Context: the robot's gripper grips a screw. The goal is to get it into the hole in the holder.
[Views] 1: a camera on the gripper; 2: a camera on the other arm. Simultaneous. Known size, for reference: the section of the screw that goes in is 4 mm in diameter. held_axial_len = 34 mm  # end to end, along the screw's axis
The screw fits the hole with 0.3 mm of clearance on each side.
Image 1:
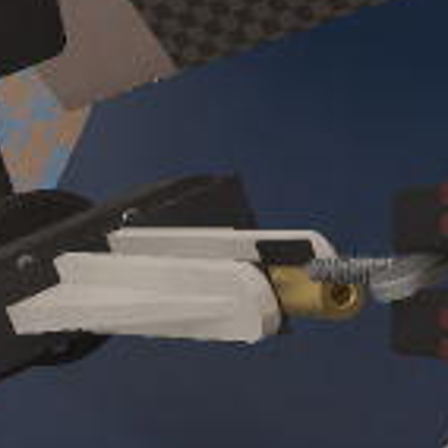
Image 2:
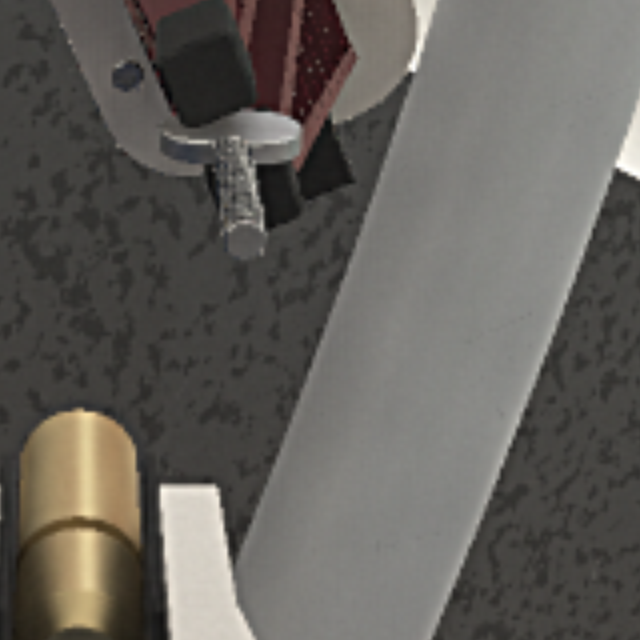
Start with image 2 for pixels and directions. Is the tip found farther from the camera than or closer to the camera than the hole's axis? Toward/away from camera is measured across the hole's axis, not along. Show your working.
Image 2: tip at (245, 241), hole at (79, 461)
Image 1: tip at (316, 270), hole at (342, 293)
Let g be the gap along the axis, d the offset away from image 2's camera, and s the offset to the right in image 2
s ≈ 16.1 mm
In image 2 it looks 19.9 mm out along the axis: 0.46 g - 0.88 d + 0.09 s = 19.9
In image 1 it looks -4.2 mm out along the axis: 0.53 g + 0.29 d - 0.8 s = -4.2
Solving: g = 21.7 mm, d = -9.6 mm
So: Closer
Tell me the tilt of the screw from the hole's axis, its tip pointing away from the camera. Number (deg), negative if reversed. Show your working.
Tip at (245, 241)
30 mm back along its center line: (229, 133)
If it were straight, that would be at (223, 135)
The difference has a component of 2.2 px closer to the camera
At about 9.22 px/mm, that's 2.2 / 9.22 = 0.2 mm
Its rear end leans asin(0.2 / 30) = 0° that way
So: 0
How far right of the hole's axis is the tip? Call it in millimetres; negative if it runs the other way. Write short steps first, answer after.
Tip at (245, 241), hole at (79, 461)
Gap along the axis ≈ 21.8 mm
Pushed straight in, it lands at (265, 340)
Its miss has a component of 196.9 px right
Scale that way ≈ 12.21 px/mm
Offset = 196.9 / 12.21 = 16.1 mm
So: +16.1
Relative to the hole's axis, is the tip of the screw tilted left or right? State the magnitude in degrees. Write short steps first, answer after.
Tip at (245, 241)
30 mm back along its center line: (229, 133)
If it were straight, that would be at (223, 135)
The difference has a component of 6.2 px right
At about 9.66 px/mm, that's 6.2 / 9.66 = 0.6 mm
Its rear end leans asin(0.6 / 30) = 1° that way, so its tip points left
So: 1 degree left
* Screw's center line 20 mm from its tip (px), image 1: (385, 270)
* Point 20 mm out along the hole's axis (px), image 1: (405, 296)
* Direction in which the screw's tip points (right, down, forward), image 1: [-0.28, -0.03, 0.96]
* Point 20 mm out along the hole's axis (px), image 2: (79, 361)
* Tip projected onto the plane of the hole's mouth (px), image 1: (253, 269)
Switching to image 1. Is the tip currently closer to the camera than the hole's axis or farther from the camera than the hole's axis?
Closer
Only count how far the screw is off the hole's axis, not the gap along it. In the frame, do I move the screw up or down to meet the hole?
down
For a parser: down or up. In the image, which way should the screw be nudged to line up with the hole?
down
